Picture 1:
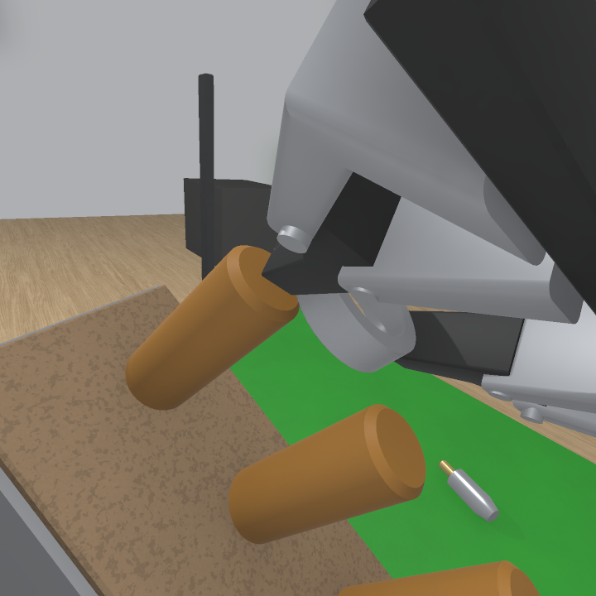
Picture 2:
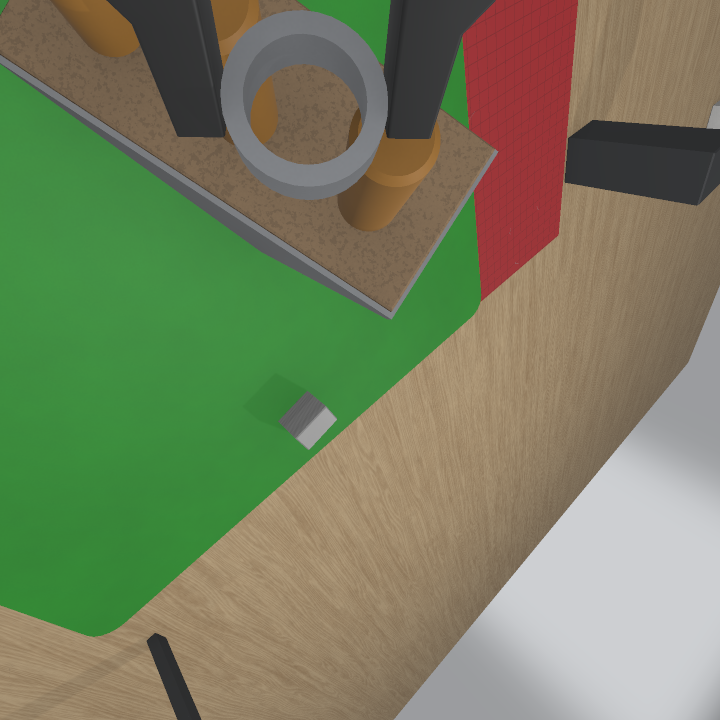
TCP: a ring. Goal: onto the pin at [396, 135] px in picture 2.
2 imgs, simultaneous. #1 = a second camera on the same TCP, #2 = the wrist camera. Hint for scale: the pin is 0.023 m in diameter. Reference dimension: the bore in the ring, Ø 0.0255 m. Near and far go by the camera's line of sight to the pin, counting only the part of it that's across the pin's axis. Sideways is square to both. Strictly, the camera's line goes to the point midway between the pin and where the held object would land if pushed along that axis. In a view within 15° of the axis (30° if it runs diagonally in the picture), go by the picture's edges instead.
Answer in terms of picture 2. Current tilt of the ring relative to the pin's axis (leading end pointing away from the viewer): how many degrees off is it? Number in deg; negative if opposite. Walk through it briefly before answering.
Leading end at [306, 123]
10 mm back along its center line: [305, 101]
If it were straight, that would be at [305, 101]
The difference has a component of 0.0 px toward the viewer
At about 5.02 px/mm, that's 0.0 / 5.02 = 0.0 mm
Its tail end leans asin(0.0 / 10) = 0° that way
=> 0

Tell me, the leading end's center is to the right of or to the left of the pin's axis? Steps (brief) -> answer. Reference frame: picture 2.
Leading end at [306, 123], pin at [396, 135]
Gap along the axis ≈ 3.6 mm
Pushed straight on, it lands at [307, 129]
Its miss has a component of 89.2 px to the left
Scale that way ≈ 4.19 px/mm
Offset = 89.2 / 4.19 = 21.3 mm
=> left
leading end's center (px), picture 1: [341, 314]
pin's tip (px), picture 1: [270, 277]
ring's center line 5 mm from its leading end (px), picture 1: [355, 304]
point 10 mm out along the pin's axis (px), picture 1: [297, 253]
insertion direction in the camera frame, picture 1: [-0.67, 0.53, 0.52]
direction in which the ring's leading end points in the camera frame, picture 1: [-0.67, 0.53, 0.52]
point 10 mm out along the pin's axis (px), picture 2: [405, 116]
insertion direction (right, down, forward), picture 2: [-0.10, -0.10, 0.99]
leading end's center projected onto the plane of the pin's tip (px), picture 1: [332, 320]

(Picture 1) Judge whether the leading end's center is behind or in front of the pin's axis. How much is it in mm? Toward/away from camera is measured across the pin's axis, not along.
behind, 11.1 mm

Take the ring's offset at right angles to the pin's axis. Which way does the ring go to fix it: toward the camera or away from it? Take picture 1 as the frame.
Toward the camera, 11.1 mm.

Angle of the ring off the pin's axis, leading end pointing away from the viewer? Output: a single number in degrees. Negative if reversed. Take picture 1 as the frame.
0

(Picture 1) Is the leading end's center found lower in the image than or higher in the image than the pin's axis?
lower

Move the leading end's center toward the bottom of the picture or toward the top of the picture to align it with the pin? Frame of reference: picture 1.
up
